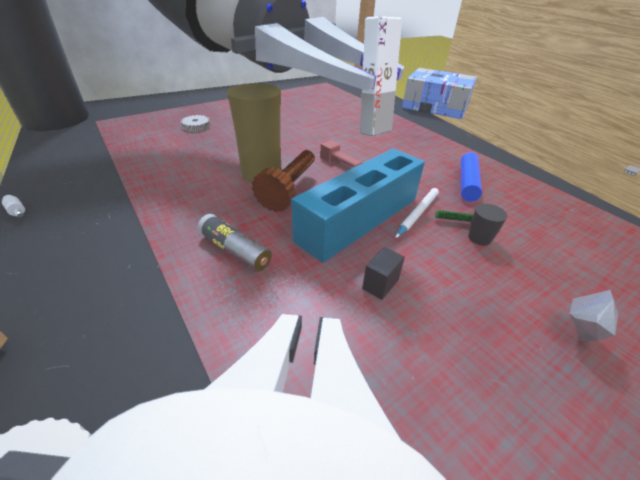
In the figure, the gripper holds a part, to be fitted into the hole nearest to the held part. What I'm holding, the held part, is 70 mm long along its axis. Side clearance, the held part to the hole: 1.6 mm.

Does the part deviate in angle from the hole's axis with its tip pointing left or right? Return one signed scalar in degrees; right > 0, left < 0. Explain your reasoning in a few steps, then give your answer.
Tip at (376,132)
50 mm back along its center line: (381,54)
If it were straight, that would be at (387,56)
The difference has a component of 6.0 px left
At about 1.56 px/mm, that's 6.0 / 1.56 = 3.8 mm
Its tail end leans asin(3.8 / 50) = 4° that way, so its tip points right
=> +4
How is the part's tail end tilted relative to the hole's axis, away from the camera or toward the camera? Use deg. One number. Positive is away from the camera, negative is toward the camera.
+10
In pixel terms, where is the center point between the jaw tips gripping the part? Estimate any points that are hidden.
(387,78)
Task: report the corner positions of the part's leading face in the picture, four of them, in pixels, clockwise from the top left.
(360,133), (379,128), (391,130), (372,136)
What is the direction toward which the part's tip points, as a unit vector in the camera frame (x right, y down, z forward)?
[0.01, 0.86, 0.50]
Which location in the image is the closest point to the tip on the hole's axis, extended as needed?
(378,131)
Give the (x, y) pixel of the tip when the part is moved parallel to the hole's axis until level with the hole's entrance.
(369,179)
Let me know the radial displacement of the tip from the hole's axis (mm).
2.7
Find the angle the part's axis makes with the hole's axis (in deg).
11
